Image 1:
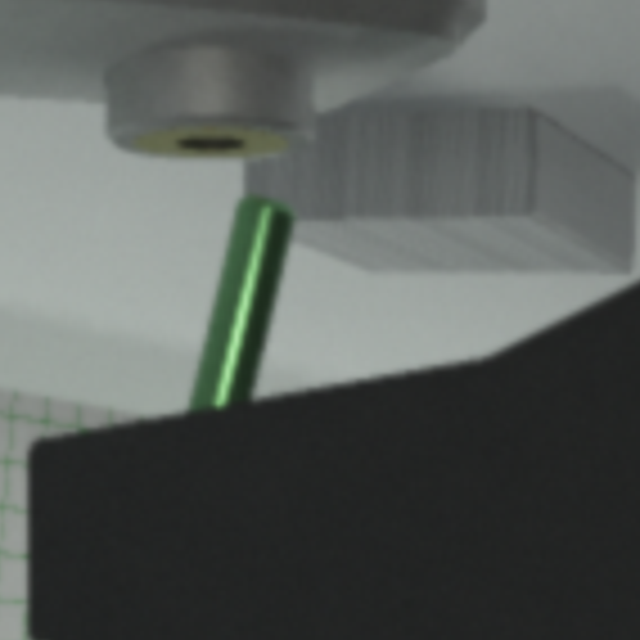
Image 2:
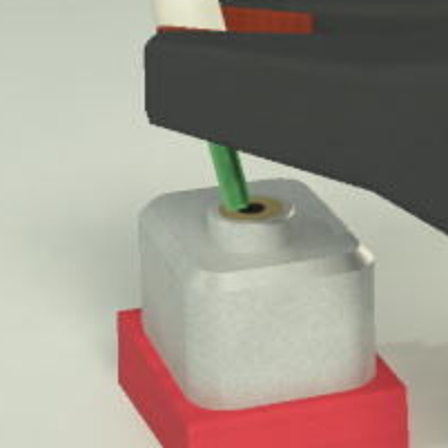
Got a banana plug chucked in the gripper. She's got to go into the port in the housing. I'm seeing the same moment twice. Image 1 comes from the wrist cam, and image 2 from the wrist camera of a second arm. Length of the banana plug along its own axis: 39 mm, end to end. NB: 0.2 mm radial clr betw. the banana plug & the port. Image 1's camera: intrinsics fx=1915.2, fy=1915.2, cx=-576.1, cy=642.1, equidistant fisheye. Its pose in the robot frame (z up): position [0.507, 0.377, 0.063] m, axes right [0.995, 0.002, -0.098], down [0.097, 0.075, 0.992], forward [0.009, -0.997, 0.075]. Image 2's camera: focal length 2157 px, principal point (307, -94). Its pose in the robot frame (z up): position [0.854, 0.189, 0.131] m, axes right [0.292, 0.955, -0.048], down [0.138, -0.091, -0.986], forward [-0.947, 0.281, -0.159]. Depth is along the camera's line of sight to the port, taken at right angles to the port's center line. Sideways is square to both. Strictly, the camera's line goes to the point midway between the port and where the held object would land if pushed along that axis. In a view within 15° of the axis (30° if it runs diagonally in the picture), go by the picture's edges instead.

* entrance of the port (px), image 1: (211, 142)
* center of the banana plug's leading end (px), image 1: (268, 199)
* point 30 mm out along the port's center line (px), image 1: (210, 632)
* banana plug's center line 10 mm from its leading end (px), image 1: (233, 350)
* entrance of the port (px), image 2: (250, 208)
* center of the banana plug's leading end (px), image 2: (239, 207)
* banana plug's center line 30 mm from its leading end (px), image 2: (186, 11)
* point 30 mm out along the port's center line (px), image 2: (245, 16)
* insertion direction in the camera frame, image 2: [0.02, 0.97, 0.24]
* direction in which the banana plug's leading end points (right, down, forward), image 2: [0.25, 0.96, 0.11]
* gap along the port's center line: 2.7 mm
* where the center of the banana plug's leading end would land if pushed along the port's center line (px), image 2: (239, 224)
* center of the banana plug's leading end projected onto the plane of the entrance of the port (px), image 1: (267, 158)
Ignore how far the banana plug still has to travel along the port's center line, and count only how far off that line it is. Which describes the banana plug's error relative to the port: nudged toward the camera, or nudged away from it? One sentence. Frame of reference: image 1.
It's nudged away from the camera.
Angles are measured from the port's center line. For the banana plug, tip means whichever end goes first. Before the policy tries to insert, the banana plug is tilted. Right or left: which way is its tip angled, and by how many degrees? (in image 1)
Right, 14.3 degrees
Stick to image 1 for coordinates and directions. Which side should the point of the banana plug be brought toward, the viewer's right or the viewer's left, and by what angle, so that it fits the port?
The viewer's left, 14.3°
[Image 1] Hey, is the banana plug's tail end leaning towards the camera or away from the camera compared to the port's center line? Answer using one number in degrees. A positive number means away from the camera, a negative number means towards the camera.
5.2
